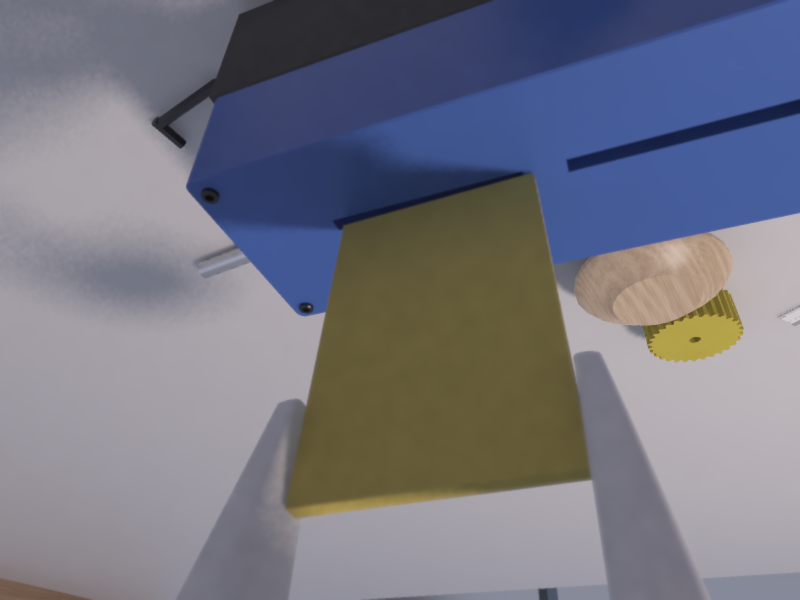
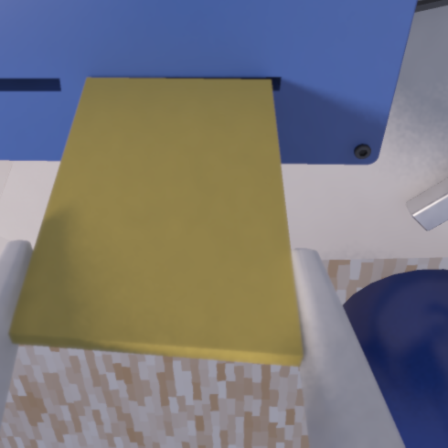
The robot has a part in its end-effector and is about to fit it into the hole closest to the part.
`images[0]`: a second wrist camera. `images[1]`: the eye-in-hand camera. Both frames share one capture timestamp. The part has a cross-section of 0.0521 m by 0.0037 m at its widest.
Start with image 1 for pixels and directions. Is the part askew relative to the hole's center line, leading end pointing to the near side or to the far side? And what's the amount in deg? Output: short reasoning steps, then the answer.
Leading end at [436, 205]
50 mm back along its center line: [433, 347]
If it were straight, that would be at [438, 371]
The difference has a component of 21.3 px to the near side
At about 2.48 px/mm, that's 21.3 / 2.48 = 8.6 mm
Its back end leans asin(8.6 / 50) = 10° that way, so its leading end points to the far side
So: 10° to the far side
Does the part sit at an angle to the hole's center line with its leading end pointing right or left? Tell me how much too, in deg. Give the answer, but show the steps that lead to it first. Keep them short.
Leading end at [436, 205]
50 mm back along its center line: [433, 347]
If it were straight, that would be at [438, 371]
The difference has a component of 5.3 px left
At about 4.82 px/mm, that's 5.3 / 4.82 = 1.1 mm
Its back end leans asin(1.1 / 50) = 1° that way, so its leading end points right
So: 1° right
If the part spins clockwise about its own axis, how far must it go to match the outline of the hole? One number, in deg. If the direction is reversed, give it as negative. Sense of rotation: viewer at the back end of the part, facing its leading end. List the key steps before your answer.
Across its leading end, its midline runs from [346, 230] to [535, 178]
Matched to the hole, that would run from [346, 230] to [535, 178]
So it's rolled about 0°
So: 0
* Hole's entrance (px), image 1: [425, 202]
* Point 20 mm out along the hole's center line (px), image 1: [425, 260]
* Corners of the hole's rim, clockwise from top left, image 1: [332, 220], [522, 171], [525, 183], [338, 230]
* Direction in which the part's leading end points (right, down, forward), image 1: [0.06, -0.69, 0.72]
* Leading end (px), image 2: [176, 83]
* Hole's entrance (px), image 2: [186, 84]
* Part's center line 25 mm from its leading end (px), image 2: [171, 140]
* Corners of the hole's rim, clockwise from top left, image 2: [95, 77], [281, 76], [279, 90], [97, 91]
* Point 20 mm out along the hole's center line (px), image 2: [186, 117]
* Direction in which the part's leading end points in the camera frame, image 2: [0.12, -0.69, 0.71]
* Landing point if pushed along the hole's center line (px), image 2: [176, 81]
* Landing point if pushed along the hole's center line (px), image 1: [436, 202]
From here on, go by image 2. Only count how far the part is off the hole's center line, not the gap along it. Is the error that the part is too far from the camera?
No
